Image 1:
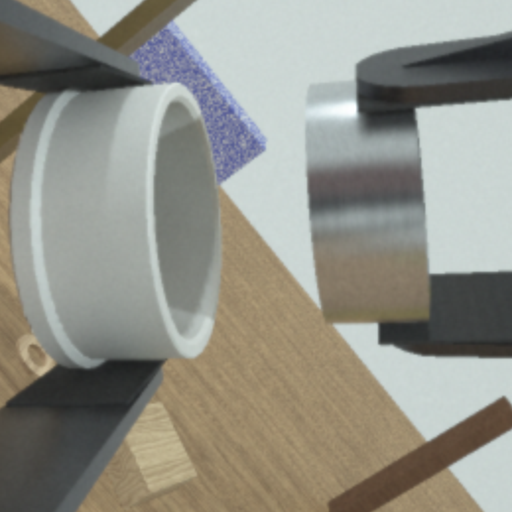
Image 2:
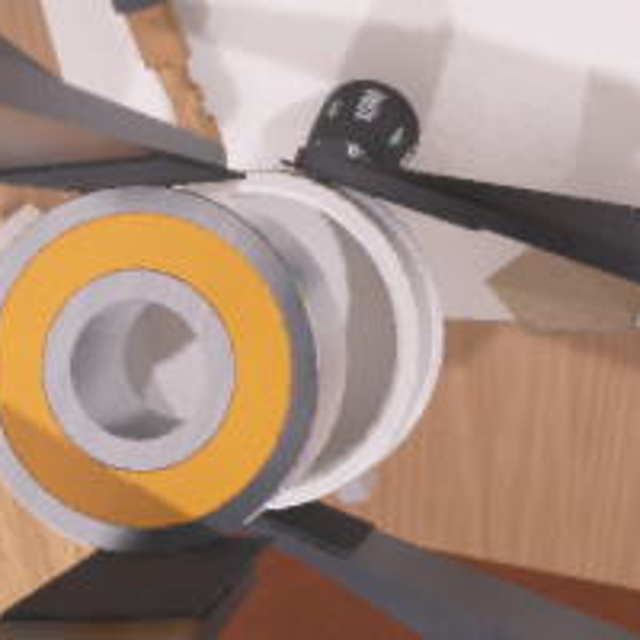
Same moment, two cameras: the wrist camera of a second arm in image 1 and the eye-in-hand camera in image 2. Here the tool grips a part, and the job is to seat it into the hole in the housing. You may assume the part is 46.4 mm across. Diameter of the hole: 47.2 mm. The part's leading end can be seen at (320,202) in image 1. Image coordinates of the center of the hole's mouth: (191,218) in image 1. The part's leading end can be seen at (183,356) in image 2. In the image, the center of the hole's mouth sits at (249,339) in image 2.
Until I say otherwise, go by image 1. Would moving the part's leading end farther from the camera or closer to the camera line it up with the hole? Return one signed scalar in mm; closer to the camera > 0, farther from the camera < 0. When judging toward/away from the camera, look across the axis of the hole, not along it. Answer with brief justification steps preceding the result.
Image 1: leading end at (320,202), hole at (191,218)
Image 2: leading end at (183,356), hole at (249,339)
Let g be the gap along the axis, d the offset away from image 1's camera, and s the offset downward in image 1
s ≈ -1.6 mm
In image 1 it looks 25.3 mm out along the axis: 0.97 g + 0.26 d = 25.3
In image 2 it looks 9.5 mm out along the axis: 0.26 g + 0.73 d - 0.63 s = 9.5
Solving: g = 25.4 mm, d = 2.6 mm
Answer: 2.6

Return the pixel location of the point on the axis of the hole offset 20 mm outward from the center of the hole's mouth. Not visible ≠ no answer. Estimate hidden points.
(291,212)

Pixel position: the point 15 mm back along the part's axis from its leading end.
(399,197)

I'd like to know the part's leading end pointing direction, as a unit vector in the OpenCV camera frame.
[-0.97, 0.08, 0.24]

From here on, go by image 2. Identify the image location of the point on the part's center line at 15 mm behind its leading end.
(146,367)

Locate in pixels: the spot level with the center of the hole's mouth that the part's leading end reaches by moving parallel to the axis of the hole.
(232,342)

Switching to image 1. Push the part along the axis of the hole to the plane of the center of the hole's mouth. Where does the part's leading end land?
(194,210)
